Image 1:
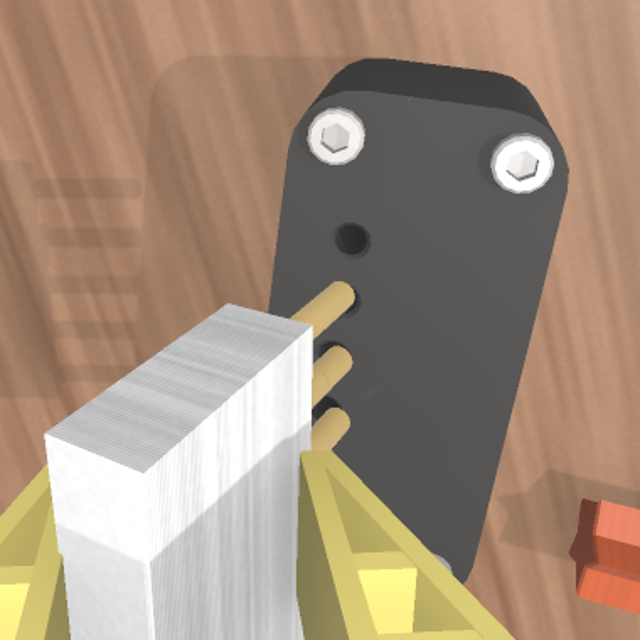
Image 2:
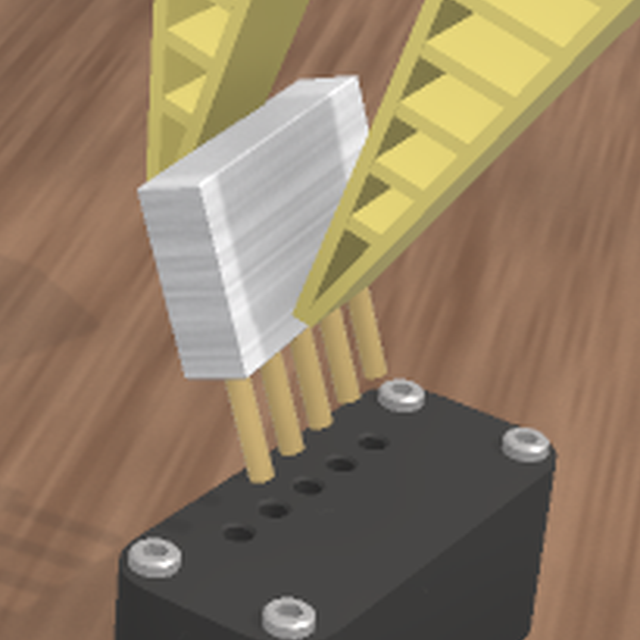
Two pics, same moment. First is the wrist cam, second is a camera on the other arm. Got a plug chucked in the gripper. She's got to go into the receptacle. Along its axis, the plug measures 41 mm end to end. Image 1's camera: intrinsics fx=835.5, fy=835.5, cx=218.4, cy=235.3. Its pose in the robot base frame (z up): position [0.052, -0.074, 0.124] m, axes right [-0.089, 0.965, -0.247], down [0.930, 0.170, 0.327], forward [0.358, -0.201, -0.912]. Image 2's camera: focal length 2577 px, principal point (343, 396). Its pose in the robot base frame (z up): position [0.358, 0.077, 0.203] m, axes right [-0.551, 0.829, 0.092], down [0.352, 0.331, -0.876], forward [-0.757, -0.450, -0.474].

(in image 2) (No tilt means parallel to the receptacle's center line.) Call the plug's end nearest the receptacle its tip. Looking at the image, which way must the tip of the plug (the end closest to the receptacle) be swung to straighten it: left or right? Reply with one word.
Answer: left
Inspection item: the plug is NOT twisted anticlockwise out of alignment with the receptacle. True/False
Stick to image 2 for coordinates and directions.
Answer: False
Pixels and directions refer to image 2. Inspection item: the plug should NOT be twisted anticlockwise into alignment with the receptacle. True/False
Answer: True
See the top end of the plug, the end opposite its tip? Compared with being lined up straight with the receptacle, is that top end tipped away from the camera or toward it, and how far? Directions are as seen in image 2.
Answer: Away from the camera, 6 degrees.
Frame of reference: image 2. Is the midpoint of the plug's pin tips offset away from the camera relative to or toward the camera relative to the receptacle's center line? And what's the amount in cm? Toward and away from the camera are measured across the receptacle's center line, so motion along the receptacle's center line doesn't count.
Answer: Toward, 0.28 cm
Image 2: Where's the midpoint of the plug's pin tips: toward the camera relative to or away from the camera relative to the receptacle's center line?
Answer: Toward
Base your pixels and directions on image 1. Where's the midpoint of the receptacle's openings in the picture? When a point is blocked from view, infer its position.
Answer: (332, 357)
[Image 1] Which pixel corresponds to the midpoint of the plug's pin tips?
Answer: (337, 419)
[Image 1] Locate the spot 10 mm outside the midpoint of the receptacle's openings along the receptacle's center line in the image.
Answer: (321, 396)
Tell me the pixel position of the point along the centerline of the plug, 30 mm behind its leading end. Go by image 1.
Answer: (189, 586)
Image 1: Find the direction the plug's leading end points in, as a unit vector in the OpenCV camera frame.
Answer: [0.54, -0.32, 0.78]
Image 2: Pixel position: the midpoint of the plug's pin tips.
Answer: (321, 423)
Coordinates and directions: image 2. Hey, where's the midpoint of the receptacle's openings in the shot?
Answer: (307, 485)
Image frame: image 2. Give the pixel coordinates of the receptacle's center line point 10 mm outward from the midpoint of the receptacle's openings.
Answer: (314, 420)
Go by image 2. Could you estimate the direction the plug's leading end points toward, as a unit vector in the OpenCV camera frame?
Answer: [0.21, 0.91, 0.36]
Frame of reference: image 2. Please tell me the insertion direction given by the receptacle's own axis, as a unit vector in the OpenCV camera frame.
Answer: [-0.09, 0.88, 0.47]
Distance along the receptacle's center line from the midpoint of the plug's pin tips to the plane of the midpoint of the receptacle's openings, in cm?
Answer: 1.11 cm
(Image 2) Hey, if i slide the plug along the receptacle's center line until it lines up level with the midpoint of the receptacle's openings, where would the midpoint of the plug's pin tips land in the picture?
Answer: (313, 496)
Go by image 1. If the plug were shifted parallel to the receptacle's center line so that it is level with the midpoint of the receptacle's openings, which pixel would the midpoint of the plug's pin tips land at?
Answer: (347, 374)
